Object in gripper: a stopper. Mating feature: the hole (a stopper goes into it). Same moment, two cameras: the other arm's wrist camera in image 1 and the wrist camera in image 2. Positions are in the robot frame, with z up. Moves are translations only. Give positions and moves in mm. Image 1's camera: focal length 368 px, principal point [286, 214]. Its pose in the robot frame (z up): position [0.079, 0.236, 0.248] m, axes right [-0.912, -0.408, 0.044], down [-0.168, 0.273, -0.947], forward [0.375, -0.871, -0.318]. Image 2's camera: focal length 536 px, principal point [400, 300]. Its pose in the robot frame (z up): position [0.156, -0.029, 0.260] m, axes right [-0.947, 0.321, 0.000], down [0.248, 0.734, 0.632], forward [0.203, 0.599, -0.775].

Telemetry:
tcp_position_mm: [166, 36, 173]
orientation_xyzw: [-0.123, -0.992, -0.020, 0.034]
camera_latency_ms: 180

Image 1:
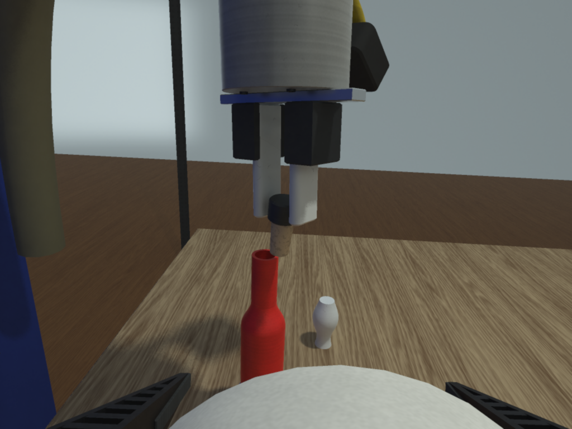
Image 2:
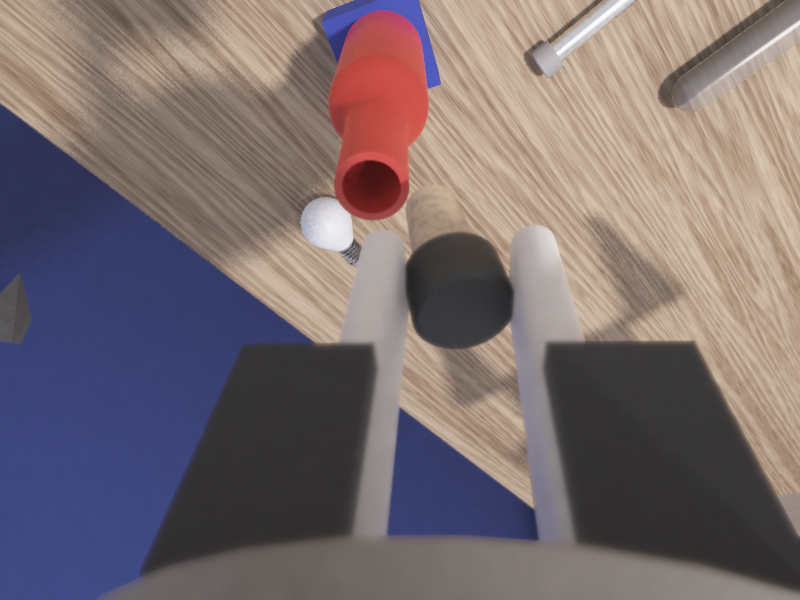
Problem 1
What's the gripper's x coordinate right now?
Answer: 166
